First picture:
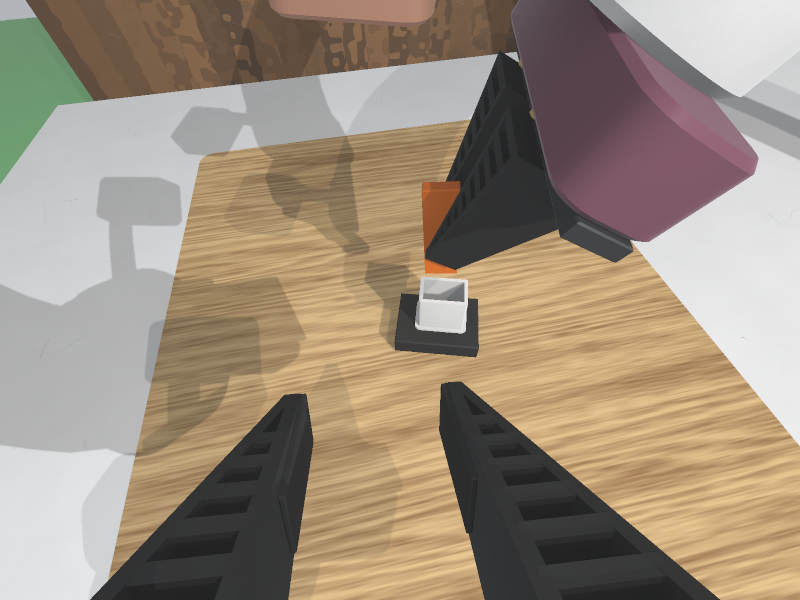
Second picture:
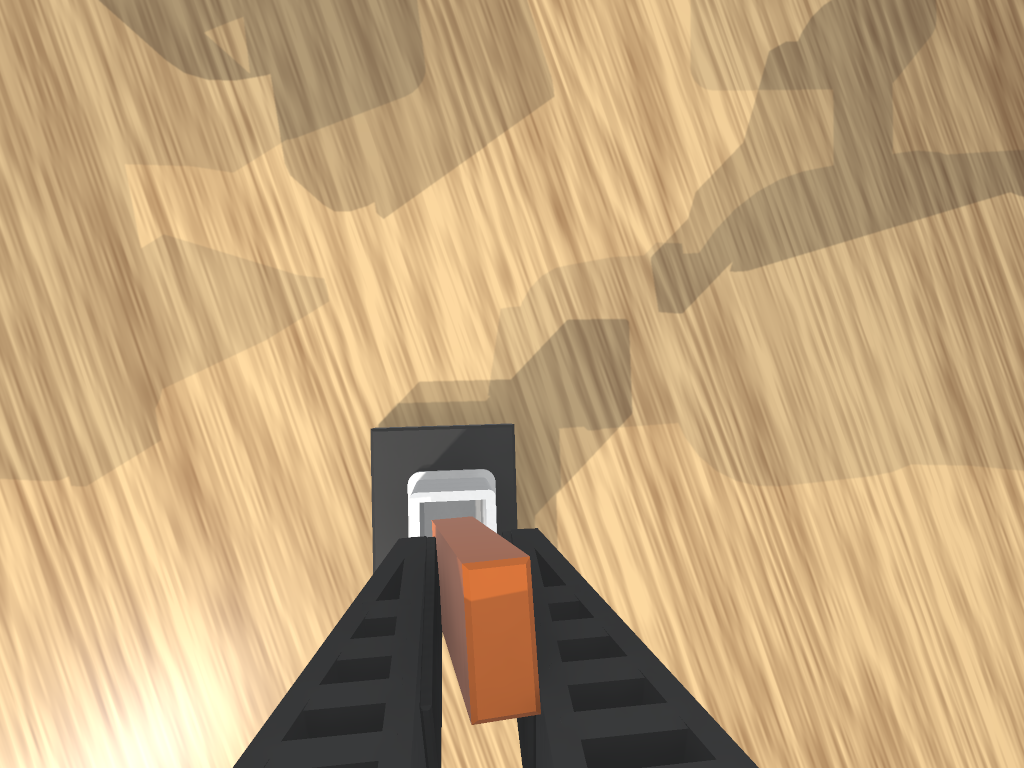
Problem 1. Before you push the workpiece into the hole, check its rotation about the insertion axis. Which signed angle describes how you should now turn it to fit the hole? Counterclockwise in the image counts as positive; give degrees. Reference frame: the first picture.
-2°
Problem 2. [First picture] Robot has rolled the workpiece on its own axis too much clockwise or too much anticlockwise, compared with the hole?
anticlockwise
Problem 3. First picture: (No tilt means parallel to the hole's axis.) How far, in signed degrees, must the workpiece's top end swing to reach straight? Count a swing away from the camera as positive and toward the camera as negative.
-5°
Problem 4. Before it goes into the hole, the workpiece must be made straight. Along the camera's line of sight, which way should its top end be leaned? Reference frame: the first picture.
Toward the camera
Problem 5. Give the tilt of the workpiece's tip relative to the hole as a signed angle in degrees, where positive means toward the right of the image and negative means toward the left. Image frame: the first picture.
+4°
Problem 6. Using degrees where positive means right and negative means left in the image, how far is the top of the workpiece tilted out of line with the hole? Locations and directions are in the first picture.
-4°
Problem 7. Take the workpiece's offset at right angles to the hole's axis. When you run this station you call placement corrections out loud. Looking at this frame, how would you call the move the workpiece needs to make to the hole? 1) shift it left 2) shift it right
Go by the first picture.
2
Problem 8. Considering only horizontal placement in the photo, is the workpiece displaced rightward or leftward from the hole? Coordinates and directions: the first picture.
It's displaced leftward.
